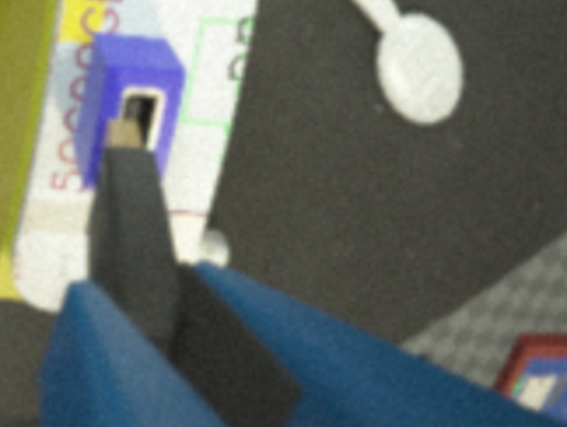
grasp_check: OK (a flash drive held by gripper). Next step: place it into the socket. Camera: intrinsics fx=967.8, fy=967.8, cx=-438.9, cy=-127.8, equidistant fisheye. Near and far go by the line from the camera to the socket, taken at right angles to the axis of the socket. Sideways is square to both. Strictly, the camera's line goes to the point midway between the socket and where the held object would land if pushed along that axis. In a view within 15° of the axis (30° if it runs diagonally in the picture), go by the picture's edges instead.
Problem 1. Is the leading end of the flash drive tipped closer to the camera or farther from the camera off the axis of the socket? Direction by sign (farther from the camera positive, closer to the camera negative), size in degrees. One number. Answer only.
2.4
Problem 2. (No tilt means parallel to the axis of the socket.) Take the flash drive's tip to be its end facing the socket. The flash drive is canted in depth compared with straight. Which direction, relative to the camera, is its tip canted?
Away from the camera
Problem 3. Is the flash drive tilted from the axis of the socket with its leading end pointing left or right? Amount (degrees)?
right, 4.2°
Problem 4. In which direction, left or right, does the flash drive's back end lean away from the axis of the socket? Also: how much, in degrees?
left, 4.2°
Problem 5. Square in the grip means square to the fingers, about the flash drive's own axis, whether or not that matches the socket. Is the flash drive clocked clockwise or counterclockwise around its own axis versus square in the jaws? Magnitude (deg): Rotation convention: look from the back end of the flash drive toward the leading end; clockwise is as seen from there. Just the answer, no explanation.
counterclockwise, 0.4°
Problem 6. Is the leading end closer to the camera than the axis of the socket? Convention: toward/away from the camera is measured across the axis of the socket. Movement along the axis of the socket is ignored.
no
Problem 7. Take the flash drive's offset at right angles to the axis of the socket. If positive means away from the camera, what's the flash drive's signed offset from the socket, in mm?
+2.1 mm
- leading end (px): (115, 156)
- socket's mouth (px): (135, 133)
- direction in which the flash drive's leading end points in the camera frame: [0.45, -0.15, 0.88]
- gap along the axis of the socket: 0.3 mm
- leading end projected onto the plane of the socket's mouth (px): (114, 155)
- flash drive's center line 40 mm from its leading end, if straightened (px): (160, 306)
